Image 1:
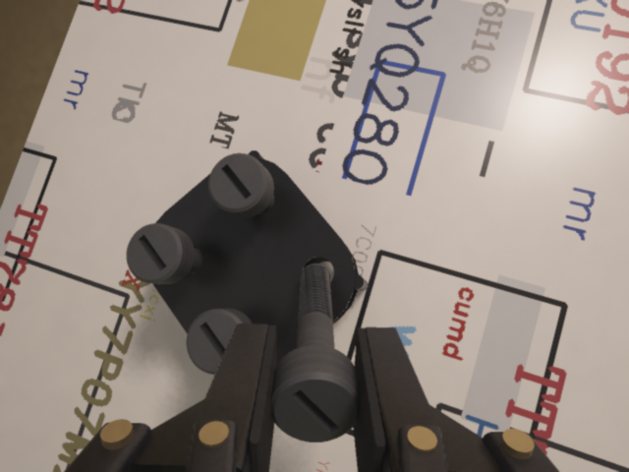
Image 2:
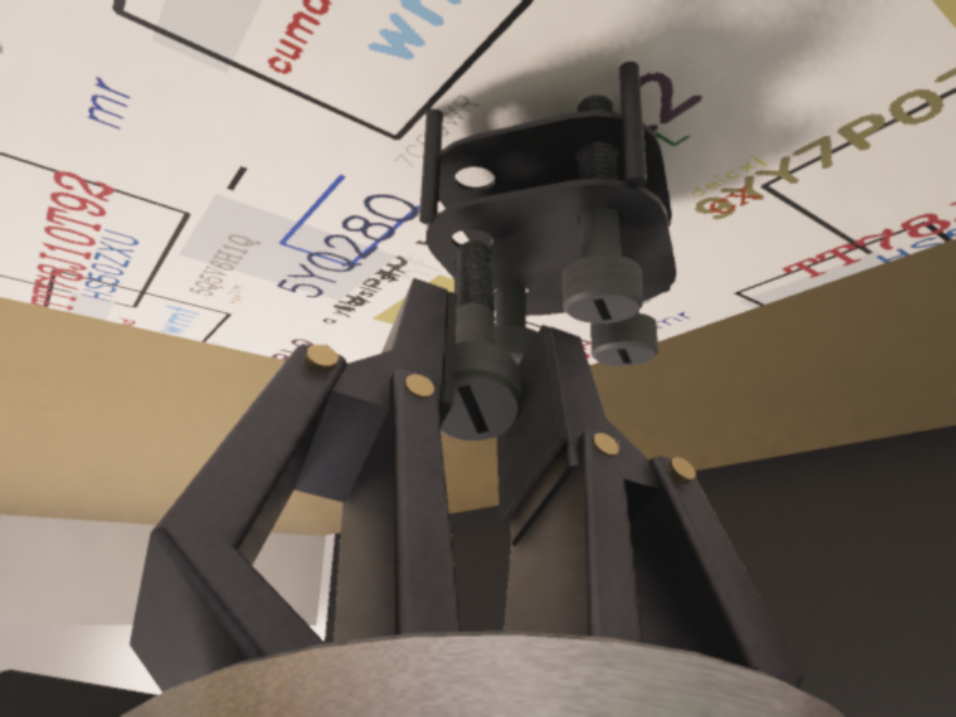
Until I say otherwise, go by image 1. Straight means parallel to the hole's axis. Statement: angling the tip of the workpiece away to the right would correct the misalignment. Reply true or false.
true

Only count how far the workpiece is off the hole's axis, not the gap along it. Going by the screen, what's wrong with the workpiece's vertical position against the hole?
It's low

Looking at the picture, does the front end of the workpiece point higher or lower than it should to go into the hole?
higher
